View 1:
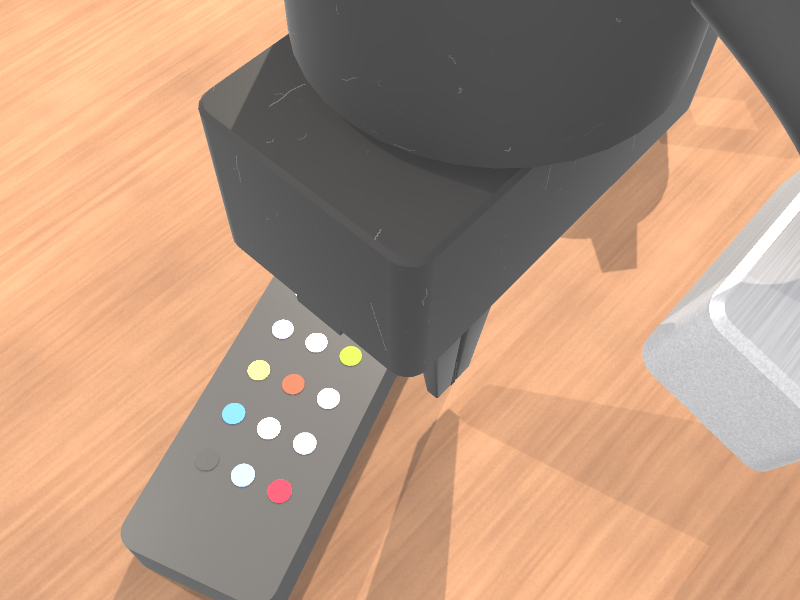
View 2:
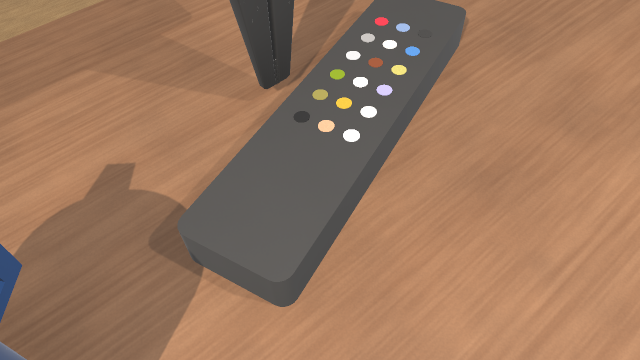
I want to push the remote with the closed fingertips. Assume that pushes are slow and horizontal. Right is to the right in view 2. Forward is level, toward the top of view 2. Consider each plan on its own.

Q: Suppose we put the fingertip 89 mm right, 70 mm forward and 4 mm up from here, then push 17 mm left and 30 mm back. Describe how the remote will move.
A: It slides along with almost no turn.

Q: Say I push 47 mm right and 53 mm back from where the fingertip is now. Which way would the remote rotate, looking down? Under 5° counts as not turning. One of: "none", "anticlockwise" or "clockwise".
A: anticlockwise

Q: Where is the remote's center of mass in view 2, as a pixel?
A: [348, 114]

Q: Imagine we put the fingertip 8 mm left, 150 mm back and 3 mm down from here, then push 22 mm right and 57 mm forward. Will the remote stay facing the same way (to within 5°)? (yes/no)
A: yes

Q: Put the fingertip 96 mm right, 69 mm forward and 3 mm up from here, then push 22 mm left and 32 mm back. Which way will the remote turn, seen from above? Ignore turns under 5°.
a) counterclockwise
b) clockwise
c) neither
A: c

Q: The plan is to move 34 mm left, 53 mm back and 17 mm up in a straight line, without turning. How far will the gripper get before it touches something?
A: All the way

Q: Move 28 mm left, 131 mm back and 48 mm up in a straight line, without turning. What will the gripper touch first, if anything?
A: Nothing

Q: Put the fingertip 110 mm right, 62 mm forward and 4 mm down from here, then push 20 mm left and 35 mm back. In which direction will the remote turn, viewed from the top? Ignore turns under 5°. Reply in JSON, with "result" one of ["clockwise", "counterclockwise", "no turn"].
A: {"result": "no turn"}

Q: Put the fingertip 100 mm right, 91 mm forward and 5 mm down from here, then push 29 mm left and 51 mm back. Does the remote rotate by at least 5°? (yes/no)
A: no
